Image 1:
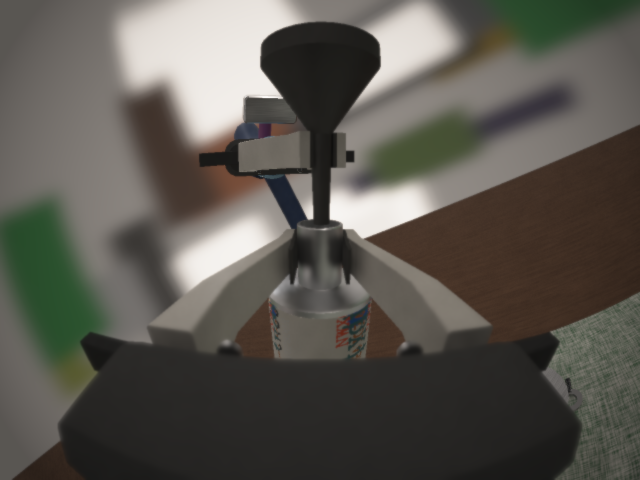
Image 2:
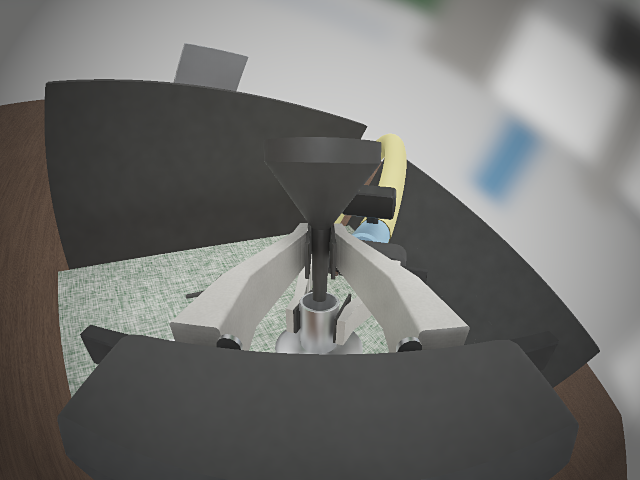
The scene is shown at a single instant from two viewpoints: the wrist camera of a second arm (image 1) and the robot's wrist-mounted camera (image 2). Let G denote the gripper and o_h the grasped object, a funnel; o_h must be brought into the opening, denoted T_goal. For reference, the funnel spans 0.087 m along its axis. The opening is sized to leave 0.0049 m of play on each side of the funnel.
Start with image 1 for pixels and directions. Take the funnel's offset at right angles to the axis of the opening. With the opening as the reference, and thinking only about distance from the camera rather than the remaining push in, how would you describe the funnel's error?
Closer to the camera than the target
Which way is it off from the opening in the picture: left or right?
Right
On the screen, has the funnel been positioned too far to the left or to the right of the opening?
It has been positioned too far to the right.
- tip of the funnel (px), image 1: [321, 223]
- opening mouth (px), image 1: [320, 223]
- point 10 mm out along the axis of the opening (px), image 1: [320, 203]
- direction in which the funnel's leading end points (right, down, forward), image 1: [0.01, 0.96, 0.29]
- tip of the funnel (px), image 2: [319, 298]
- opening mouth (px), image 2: [319, 300]
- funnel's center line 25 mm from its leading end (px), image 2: [320, 258]
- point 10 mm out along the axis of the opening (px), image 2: [319, 285]
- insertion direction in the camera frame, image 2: [-0.01, 0.95, 0.32]
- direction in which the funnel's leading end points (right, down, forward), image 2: [-0.02, 0.95, 0.32]
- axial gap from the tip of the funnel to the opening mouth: 0.4 mm
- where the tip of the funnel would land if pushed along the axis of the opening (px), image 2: [319, 299]
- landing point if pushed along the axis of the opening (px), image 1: [321, 224]
